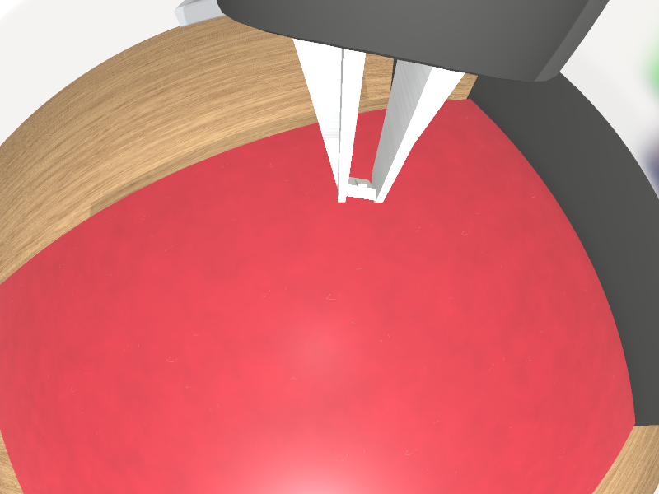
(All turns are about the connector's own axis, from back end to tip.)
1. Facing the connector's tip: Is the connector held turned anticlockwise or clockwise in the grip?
Anticlockwise

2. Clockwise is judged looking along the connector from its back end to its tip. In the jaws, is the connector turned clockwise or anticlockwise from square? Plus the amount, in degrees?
Clockwise, 9°

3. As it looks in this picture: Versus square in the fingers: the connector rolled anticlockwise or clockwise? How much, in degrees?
Clockwise, 9°
